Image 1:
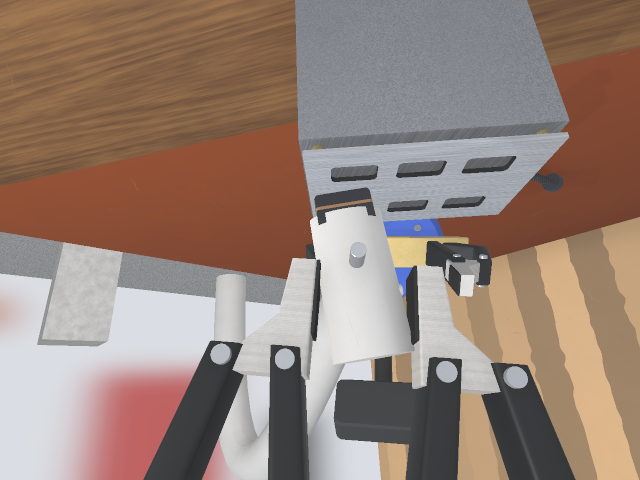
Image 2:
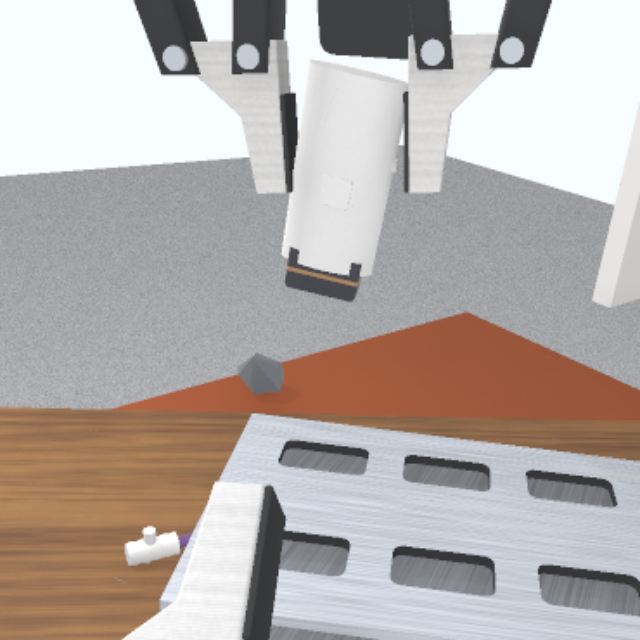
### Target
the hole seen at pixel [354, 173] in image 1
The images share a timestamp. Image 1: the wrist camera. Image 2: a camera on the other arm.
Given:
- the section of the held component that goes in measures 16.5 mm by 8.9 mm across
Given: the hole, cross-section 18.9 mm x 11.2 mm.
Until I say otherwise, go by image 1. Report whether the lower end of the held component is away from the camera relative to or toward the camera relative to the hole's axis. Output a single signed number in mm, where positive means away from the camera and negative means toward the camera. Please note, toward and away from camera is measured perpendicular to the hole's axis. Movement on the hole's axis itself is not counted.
-31.1
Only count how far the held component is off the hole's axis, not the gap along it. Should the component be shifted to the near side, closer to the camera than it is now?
No
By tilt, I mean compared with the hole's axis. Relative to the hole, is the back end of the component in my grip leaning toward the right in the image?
Yes
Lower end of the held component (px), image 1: (341, 198)
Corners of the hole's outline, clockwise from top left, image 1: (330, 167), (378, 164), (376, 179), (331, 182)
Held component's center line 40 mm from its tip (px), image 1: (368, 331)
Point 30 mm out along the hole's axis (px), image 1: (360, 242)
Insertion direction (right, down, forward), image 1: [-0.04, -0.93, 0.36]
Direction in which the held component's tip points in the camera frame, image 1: [-0.16, -0.92, 0.37]
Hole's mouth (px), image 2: (324, 457)
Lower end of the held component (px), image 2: (321, 288)
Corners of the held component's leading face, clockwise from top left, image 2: (292, 275), (356, 290), (352, 302), (285, 286)
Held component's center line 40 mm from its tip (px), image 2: (354, 108)
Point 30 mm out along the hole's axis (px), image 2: (332, 328)
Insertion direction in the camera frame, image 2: [-0.09, 0.85, 0.52]
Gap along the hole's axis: 26.7 mm
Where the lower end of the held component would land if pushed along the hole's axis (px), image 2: (316, 390)
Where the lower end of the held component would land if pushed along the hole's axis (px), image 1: (336, 125)
